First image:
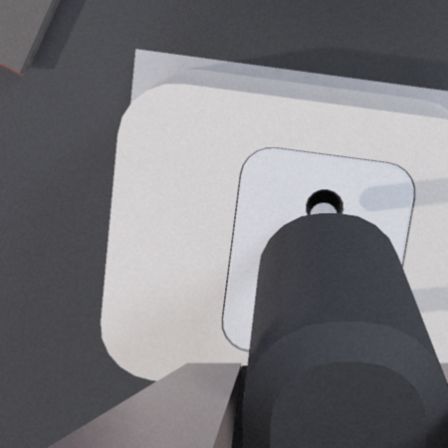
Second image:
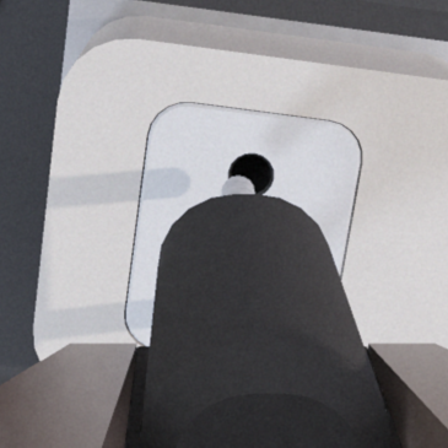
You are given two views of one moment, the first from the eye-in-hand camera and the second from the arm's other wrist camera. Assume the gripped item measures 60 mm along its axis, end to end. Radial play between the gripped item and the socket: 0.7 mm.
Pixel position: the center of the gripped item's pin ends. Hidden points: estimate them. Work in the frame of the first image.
(322, 270)
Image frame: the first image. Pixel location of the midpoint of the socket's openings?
(316, 259)
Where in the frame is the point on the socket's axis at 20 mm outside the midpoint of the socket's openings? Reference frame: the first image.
(320, 305)
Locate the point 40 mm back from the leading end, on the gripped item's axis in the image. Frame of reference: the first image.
(335, 389)
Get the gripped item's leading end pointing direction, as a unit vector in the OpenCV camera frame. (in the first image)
[0.00, -0.22, 0.98]
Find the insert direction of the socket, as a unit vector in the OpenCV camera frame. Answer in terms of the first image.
[0.00, -0.22, 0.98]
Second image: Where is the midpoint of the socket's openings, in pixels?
(241, 239)
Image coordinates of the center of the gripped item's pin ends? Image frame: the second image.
(237, 257)
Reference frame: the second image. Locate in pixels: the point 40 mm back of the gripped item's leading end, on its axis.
(252, 414)
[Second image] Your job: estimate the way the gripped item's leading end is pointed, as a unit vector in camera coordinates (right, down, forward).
[0.00, -0.22, 0.98]
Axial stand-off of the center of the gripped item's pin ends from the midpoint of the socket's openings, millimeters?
6.0 mm
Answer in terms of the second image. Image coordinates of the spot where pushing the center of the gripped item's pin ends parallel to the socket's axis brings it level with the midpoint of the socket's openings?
(235, 241)
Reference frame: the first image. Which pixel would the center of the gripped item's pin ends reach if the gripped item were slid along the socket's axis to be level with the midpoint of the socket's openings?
(321, 258)
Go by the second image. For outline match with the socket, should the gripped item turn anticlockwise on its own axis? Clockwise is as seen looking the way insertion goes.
No
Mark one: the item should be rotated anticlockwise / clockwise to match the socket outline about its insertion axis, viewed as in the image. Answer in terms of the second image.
clockwise
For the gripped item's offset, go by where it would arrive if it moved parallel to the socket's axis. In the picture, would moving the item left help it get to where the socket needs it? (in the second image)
No
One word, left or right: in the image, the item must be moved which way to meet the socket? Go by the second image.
right
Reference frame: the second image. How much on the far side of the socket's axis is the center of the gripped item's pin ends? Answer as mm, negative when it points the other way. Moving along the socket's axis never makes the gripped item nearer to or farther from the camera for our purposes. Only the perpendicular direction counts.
0.2
